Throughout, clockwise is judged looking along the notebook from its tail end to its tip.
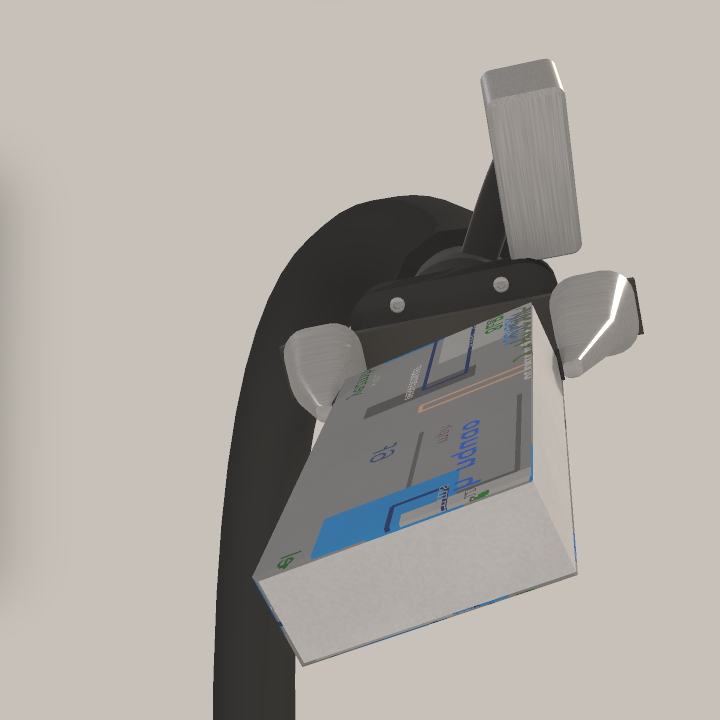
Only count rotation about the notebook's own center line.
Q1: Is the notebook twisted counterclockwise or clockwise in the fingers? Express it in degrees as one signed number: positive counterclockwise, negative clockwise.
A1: -12.9
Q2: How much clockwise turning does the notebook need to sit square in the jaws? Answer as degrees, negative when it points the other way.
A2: -12.9
